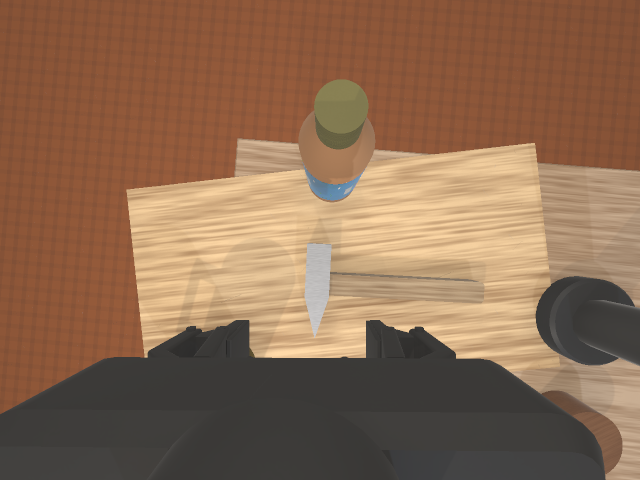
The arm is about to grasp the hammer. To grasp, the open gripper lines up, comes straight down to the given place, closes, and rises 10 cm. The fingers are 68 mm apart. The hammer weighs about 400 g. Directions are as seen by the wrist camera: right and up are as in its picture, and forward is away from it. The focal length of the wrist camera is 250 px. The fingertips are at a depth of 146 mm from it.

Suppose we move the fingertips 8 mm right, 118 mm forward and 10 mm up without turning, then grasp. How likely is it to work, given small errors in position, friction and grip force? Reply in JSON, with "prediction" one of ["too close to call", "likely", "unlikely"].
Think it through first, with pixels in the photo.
Open fingertips: (288, 285) and (352, 285)
Their height above the table: 15 mm
Way in: a finger hits the hammer at (354, 296).
Answer: {"prediction": "unlikely"}
